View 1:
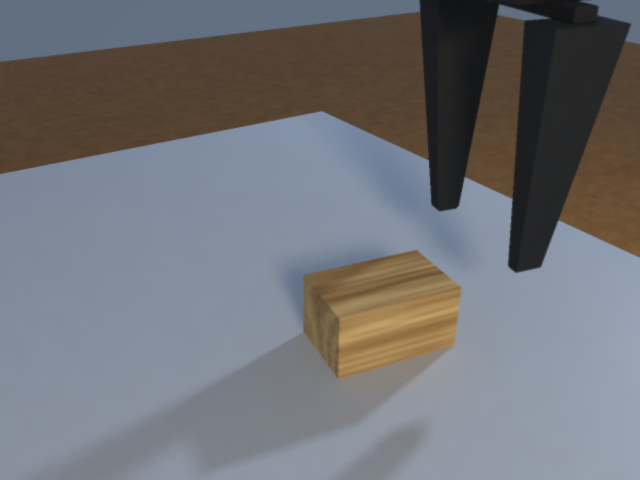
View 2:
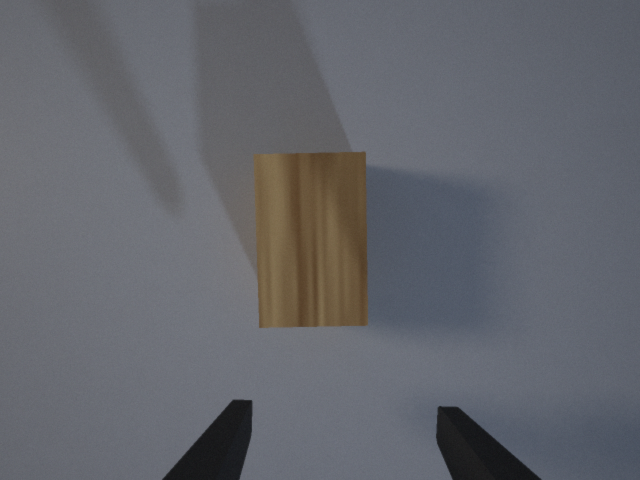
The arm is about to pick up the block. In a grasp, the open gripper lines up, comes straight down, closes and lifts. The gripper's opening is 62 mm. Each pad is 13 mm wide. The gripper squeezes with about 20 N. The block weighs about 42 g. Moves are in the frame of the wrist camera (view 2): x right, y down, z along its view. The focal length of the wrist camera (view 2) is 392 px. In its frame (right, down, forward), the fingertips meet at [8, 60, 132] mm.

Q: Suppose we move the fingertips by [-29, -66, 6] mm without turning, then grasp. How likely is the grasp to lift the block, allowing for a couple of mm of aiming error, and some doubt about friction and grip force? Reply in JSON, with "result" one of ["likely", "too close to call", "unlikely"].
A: {"result": "unlikely"}
